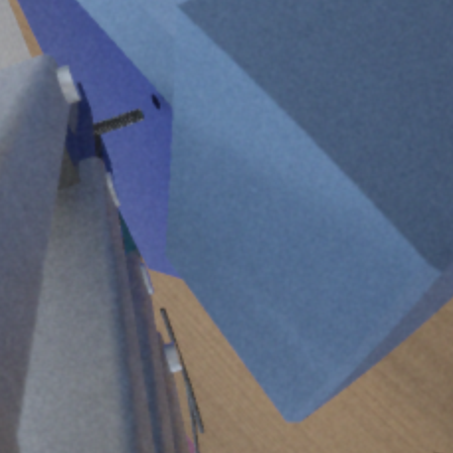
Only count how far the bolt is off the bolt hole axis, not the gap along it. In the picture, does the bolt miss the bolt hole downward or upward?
It misses downward in the picture.

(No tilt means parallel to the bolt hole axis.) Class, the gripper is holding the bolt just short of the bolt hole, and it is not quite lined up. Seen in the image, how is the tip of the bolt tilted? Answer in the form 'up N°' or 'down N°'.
down 7°

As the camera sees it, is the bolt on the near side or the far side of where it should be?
the far side

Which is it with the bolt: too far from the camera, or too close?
Too far from the camera, 3.2 mm.

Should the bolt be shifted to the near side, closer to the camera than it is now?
Yes
